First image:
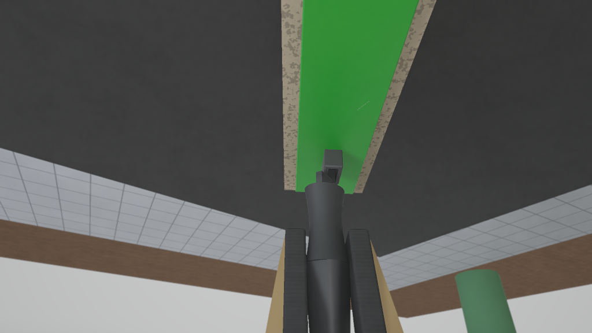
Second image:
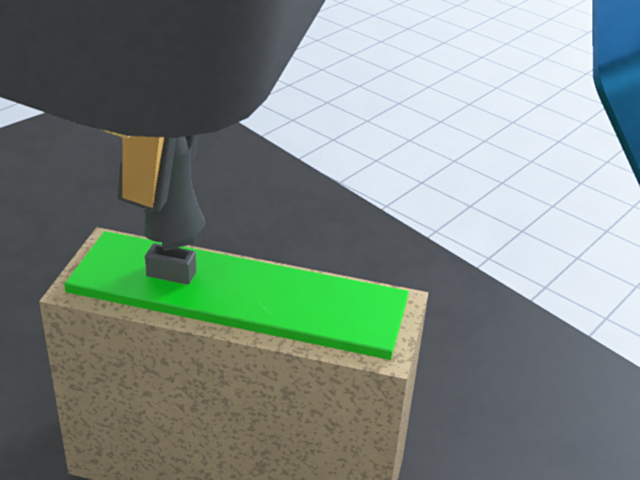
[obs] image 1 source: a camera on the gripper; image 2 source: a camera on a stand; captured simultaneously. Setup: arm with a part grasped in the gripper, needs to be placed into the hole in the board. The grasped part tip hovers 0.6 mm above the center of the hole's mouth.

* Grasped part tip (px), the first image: (324,175)
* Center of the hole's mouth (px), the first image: (332,176)
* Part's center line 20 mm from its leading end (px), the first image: (326,239)
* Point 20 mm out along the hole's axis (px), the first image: (333,236)
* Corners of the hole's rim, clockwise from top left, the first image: (328,168), (338,169), (335,183), (326,182)
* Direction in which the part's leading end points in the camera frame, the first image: [0.00, -0.89, 0.45]
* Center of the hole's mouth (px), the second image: (170,252)
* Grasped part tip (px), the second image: (178,245)
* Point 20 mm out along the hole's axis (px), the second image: (166,181)
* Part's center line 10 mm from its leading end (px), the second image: (171,211)
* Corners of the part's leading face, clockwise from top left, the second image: (162,246), (192,239), (194,243), (163,251)
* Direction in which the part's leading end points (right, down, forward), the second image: [0.06, 0.80, 0.60]
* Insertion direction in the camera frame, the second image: [-0.06, 0.80, 0.59]
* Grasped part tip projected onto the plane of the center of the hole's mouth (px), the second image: (178,247)
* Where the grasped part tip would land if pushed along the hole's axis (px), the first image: (324,173)

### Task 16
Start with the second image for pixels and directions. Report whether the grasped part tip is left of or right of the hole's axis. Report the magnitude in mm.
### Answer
Right, 2.0 mm

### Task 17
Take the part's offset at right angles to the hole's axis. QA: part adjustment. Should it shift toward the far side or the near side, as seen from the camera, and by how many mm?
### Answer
Near side, 2.0 mm

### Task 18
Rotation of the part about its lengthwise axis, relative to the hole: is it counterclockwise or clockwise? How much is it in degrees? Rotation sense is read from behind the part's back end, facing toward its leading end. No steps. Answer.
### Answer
Counterclockwise, 31°

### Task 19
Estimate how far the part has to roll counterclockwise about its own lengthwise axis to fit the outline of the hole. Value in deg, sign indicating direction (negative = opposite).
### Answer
-31

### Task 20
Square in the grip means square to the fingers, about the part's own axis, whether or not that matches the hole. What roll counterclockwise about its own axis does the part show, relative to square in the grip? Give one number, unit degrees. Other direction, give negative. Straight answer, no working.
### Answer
31

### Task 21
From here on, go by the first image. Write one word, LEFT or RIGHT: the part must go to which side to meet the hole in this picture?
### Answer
RIGHT

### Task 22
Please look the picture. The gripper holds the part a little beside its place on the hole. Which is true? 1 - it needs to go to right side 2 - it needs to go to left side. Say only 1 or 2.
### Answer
1
